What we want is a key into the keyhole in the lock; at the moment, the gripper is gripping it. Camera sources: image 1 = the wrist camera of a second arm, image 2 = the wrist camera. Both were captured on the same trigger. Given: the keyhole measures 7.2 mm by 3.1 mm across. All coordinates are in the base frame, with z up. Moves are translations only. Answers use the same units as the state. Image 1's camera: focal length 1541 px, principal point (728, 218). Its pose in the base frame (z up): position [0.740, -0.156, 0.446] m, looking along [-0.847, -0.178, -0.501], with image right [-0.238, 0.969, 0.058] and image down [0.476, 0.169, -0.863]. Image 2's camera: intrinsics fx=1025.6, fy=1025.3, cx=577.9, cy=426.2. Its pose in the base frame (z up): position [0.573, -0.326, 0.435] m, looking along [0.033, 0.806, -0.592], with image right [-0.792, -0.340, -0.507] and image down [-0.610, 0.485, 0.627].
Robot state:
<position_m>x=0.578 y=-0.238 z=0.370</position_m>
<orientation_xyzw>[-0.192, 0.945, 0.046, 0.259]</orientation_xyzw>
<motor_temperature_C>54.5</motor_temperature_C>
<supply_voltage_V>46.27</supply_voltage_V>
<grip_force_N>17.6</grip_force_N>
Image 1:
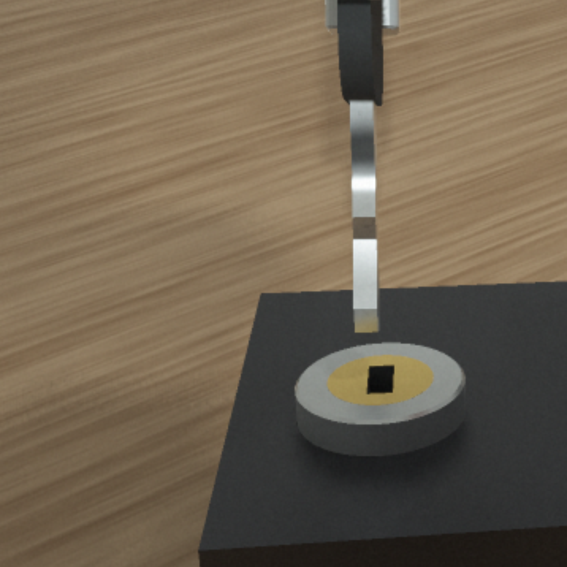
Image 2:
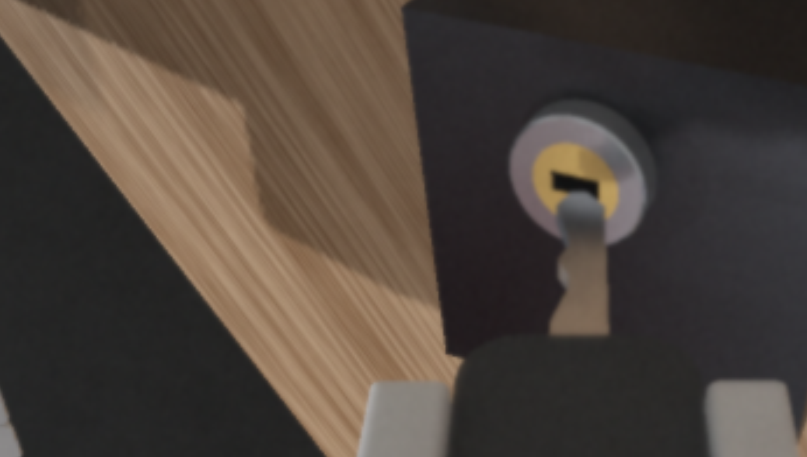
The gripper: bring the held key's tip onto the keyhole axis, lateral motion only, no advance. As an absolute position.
x=0.580 y=-0.236 z=0.370
